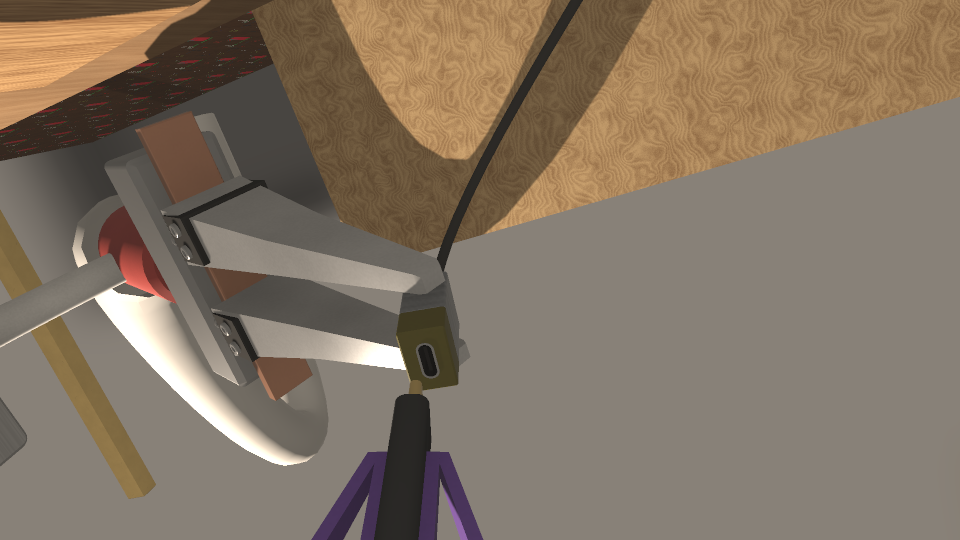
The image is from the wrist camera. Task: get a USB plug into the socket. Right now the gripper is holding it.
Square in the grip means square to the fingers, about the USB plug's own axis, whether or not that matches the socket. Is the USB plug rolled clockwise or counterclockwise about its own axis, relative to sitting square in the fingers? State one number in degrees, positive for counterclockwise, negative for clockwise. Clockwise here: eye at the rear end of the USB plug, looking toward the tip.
0
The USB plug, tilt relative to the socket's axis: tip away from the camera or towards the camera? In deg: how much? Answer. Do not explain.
towards, 3°
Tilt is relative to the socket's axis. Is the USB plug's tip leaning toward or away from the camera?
It's leaning toward the camera.
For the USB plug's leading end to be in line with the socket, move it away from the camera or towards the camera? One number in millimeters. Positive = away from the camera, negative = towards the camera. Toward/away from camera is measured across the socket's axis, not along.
0
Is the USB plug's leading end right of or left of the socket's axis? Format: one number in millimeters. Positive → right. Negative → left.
-2
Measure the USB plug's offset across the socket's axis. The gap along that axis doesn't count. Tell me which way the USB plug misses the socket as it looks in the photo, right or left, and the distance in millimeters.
Left, 2 millimeters
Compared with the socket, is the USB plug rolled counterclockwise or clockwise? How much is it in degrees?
clockwise, 10°
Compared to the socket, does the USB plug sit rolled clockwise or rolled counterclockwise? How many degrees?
clockwise, 10°
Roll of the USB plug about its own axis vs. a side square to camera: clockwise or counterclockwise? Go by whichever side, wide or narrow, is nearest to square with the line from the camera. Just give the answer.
counterclockwise
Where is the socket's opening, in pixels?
(427, 360)
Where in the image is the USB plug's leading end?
(416, 394)
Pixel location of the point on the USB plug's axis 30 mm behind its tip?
(401, 523)
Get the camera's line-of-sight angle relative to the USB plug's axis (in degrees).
44°
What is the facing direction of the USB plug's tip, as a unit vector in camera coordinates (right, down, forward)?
[0.00, -0.54, 0.84]
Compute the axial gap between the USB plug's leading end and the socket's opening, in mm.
11 mm
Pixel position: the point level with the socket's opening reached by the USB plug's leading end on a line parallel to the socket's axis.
(419, 361)
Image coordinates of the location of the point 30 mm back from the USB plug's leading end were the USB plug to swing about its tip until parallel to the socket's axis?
(404, 517)
